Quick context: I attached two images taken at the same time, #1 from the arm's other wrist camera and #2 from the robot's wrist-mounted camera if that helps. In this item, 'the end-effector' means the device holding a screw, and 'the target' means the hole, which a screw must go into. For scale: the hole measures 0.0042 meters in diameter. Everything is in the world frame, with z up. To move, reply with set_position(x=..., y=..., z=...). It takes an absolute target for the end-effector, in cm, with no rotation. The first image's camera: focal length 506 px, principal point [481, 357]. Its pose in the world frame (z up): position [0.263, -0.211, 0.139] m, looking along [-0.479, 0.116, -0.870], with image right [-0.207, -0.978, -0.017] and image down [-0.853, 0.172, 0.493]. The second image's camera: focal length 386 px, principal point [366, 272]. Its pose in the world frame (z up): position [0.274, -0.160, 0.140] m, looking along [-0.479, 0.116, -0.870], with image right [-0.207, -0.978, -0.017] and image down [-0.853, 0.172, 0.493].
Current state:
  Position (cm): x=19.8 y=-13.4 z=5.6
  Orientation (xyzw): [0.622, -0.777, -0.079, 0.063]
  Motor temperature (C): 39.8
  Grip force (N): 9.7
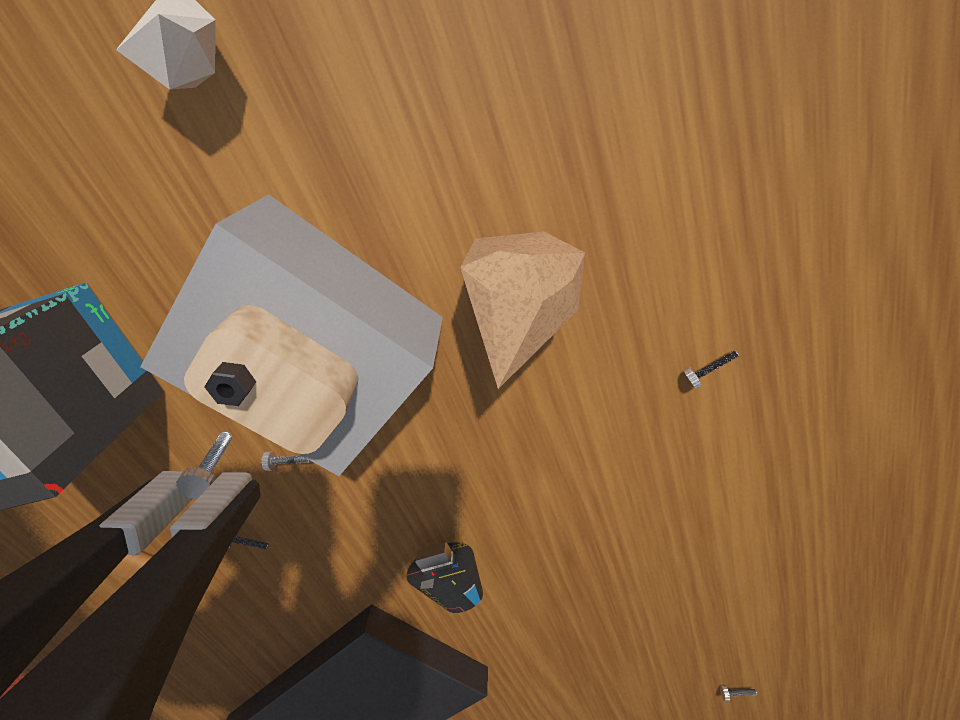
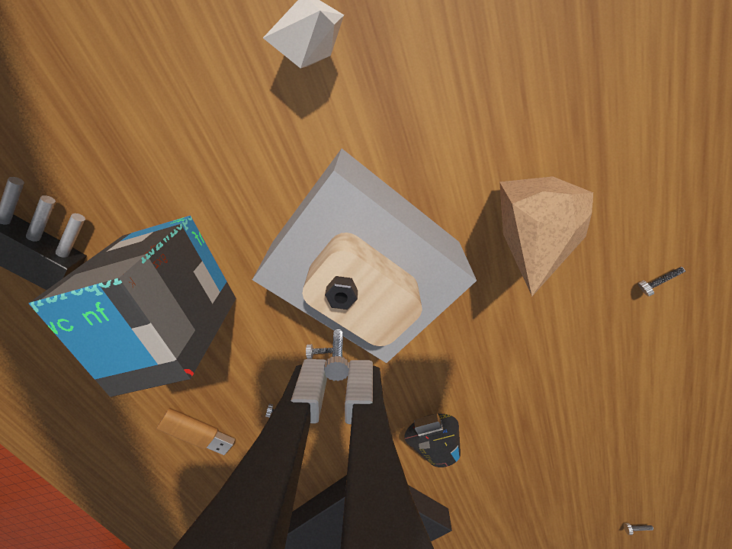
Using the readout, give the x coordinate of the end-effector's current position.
19.8 cm
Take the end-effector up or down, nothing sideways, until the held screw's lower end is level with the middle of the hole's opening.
set_position(x=19.8, y=-13.4, z=5.3)
